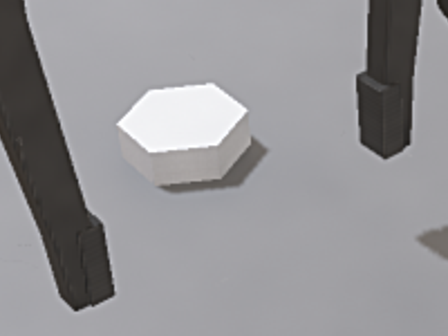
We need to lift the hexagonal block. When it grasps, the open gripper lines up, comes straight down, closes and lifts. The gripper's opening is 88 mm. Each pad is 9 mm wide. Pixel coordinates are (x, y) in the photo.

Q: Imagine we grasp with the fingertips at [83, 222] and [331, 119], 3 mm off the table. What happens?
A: A finger catches its edge, and pushes it aside.
